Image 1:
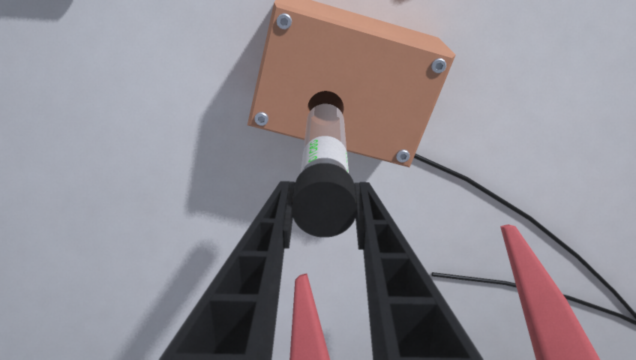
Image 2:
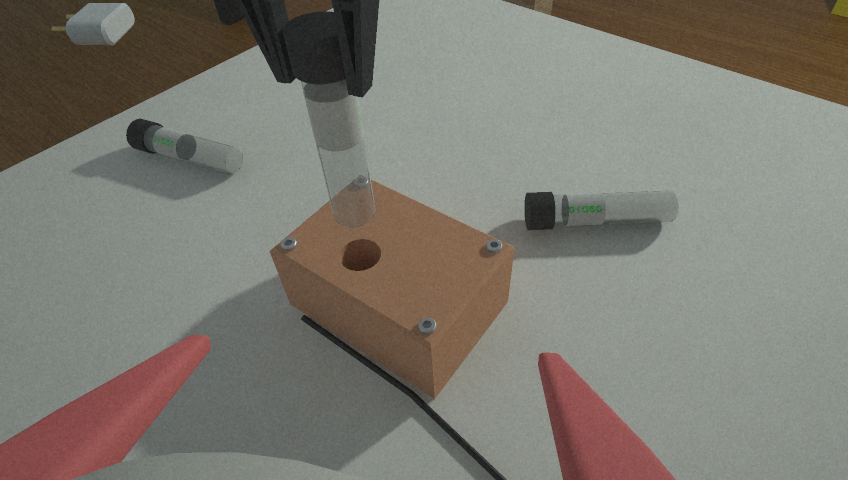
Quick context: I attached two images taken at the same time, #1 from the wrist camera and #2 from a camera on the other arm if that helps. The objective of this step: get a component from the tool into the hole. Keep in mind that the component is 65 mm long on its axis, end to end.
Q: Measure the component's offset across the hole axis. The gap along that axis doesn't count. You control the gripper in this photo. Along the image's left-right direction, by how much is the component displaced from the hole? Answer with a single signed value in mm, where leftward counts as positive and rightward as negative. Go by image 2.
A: -1.0 mm
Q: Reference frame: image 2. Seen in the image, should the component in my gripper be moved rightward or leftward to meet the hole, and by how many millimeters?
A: Leftward, 1.0 mm
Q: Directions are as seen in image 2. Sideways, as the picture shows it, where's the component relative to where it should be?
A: Too far right
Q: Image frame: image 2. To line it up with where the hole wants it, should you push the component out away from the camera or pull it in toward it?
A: Pull in
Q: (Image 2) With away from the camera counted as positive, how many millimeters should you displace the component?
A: -1.5 mm
